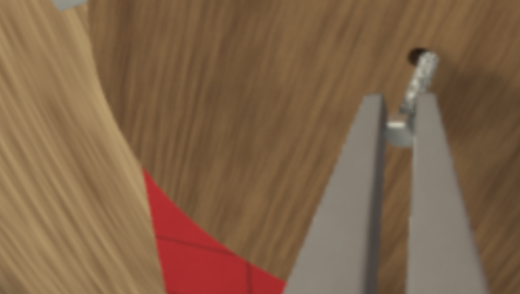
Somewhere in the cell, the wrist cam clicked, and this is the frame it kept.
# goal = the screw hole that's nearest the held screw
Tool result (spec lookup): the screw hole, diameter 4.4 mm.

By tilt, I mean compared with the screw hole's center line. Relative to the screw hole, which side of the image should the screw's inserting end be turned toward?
Left

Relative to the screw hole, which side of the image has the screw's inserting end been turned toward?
Right

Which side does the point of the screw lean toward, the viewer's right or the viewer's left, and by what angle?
The viewer's right, 9.2°

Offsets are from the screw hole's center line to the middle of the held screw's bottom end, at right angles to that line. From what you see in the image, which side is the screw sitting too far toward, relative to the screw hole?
The right

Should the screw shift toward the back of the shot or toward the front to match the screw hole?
Toward the back

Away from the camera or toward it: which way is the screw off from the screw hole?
toward
